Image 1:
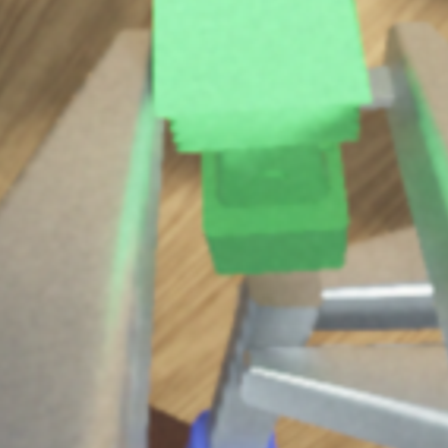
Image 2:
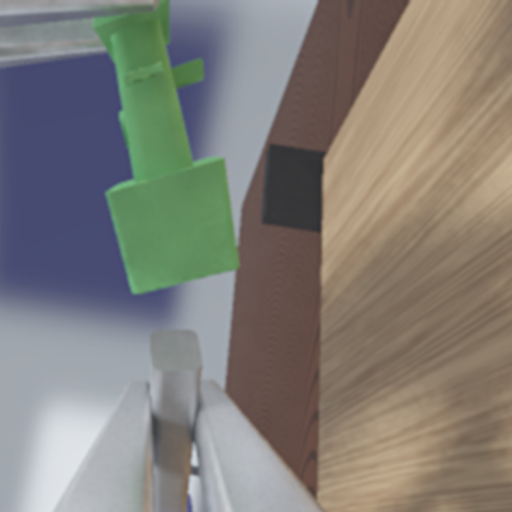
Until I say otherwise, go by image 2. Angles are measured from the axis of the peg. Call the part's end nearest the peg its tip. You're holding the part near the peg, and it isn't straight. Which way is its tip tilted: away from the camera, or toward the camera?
toward

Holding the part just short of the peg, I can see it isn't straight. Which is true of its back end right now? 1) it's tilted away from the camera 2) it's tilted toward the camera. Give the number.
1

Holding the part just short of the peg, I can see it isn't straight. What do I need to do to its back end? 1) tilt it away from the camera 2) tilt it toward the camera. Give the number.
2

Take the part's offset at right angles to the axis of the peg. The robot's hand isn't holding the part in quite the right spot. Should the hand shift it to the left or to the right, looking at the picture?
It should shift it to the left.

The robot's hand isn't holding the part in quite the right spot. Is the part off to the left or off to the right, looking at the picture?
It's off to the right.

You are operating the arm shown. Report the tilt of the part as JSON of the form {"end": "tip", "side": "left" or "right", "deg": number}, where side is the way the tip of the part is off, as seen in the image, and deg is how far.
{"end": "tip", "side": "right", "deg": 15}

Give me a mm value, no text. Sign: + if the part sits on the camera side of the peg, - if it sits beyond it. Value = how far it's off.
-4
